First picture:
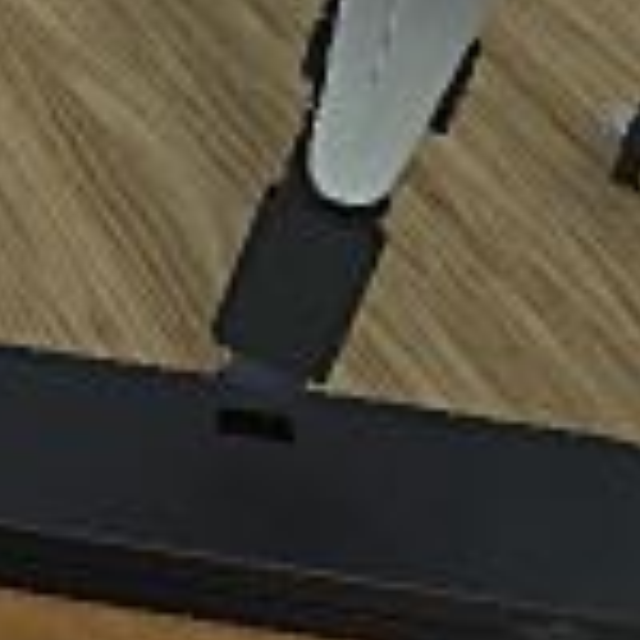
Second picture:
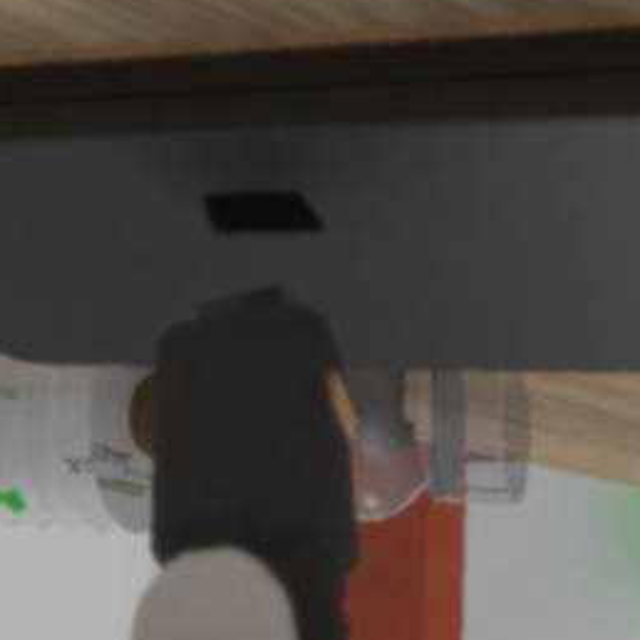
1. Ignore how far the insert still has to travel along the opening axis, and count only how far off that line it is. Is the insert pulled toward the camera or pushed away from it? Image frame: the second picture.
pushed
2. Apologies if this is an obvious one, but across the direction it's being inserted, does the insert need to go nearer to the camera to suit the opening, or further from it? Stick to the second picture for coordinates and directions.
nearer
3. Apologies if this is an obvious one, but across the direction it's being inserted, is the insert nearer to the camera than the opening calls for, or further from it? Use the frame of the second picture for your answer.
further
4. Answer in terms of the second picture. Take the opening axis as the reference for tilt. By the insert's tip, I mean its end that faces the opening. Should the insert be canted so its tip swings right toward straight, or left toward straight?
Right
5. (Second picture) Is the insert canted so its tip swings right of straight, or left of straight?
Left
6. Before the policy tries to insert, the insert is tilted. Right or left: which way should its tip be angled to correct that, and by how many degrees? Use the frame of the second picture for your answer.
Right, 9 degrees
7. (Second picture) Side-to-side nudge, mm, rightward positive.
-0.7 mm
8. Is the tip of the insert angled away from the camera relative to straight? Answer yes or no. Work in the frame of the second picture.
yes
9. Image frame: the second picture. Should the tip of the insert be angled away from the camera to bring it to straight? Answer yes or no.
no
